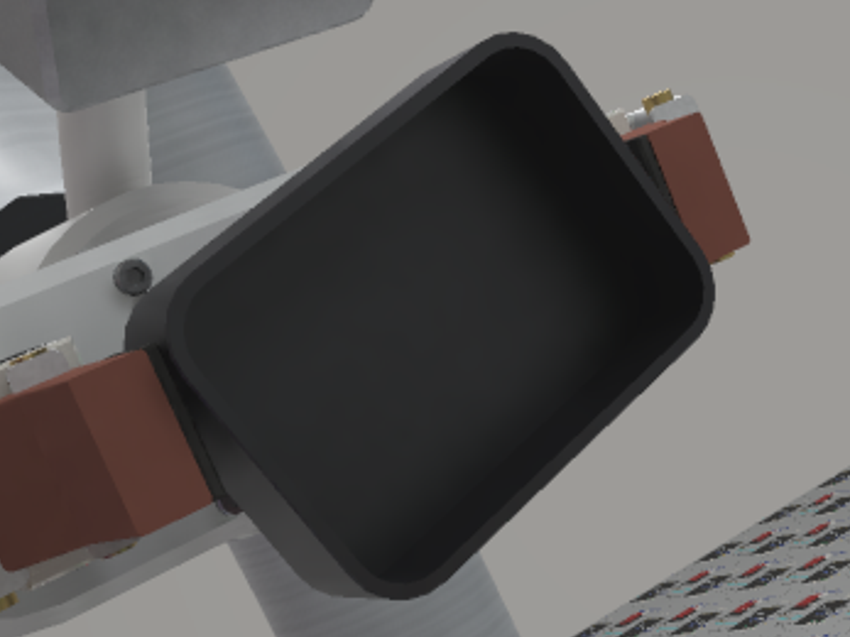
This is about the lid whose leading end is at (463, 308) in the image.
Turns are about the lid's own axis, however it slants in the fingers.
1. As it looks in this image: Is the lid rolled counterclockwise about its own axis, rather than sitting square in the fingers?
yes
